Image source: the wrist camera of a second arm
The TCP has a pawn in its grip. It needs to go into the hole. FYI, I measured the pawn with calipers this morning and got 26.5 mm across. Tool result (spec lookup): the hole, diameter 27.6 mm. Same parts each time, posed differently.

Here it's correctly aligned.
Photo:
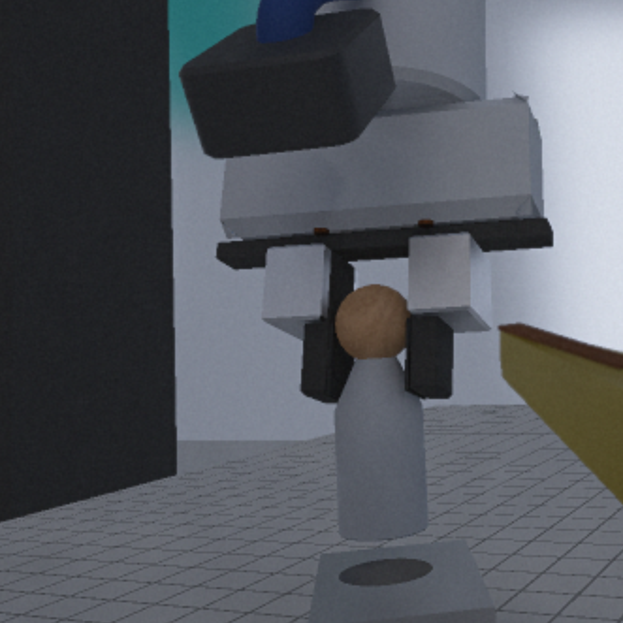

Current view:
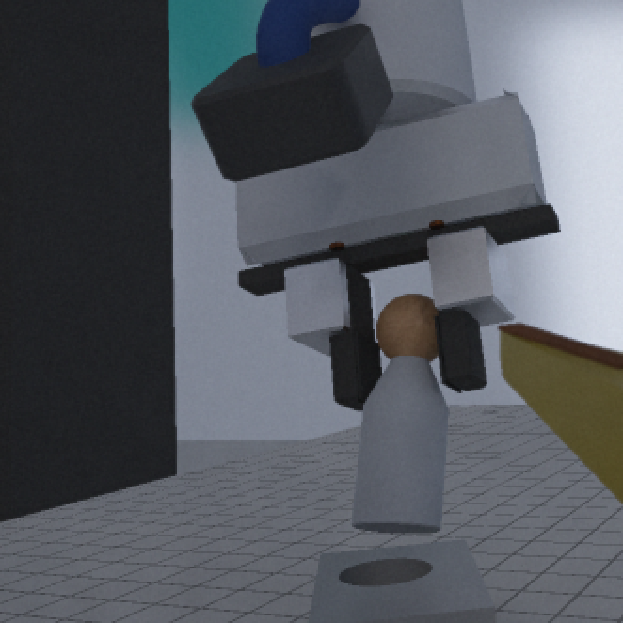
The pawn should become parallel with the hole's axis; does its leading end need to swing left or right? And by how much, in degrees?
Right, 8 deg
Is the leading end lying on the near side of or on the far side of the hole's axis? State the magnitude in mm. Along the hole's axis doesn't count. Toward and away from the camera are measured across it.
Near side, 3 mm
